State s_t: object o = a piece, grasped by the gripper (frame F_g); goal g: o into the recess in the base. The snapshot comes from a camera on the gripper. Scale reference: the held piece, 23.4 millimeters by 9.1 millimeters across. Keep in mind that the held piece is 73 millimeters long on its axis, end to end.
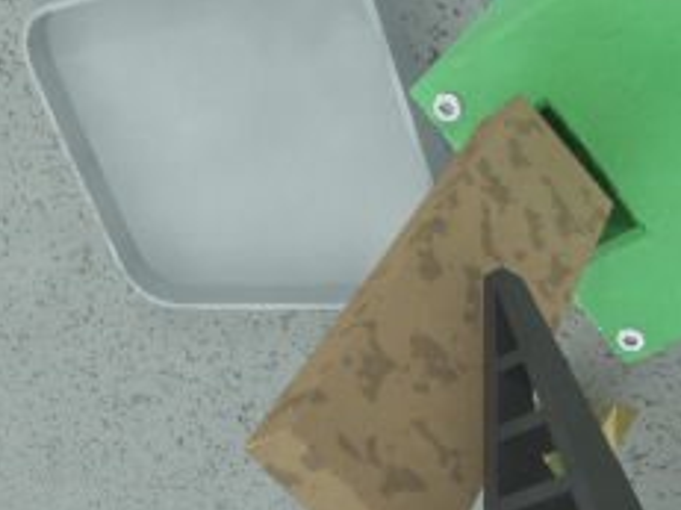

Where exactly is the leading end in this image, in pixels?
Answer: (547, 161)

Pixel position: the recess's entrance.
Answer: (566, 185)

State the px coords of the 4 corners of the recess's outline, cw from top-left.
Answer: (494, 140), (545, 109), (637, 230), (585, 256)

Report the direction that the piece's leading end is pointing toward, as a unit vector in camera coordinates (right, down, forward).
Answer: [0.43, -0.51, 0.74]

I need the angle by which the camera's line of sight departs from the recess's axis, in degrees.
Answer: 33.8

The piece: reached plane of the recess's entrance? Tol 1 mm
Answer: Yes

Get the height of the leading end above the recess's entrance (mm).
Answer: 0.5

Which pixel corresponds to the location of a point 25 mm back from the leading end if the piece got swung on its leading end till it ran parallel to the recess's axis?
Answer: (499, 247)

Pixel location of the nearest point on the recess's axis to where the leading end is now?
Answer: (565, 187)

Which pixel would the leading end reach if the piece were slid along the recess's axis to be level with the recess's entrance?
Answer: (548, 159)

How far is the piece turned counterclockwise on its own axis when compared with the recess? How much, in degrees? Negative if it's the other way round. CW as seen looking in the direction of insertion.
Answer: 1.7

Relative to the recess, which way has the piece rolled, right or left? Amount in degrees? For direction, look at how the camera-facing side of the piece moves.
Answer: 1.7 degrees left

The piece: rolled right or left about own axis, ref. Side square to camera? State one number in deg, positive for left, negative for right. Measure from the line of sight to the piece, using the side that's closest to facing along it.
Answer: -24.7

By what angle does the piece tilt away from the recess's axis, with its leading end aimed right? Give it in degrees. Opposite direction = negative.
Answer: 0.1

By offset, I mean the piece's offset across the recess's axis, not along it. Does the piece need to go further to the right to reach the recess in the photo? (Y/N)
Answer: Y

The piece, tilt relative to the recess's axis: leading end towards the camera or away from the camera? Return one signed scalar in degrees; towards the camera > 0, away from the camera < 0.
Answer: 2.7

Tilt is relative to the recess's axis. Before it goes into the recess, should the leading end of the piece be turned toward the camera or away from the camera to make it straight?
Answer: away

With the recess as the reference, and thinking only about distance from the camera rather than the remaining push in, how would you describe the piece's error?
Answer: Closer to the camera than the target

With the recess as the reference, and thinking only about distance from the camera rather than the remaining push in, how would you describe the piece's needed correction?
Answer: Further from the camera

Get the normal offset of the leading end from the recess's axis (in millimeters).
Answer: 5.2
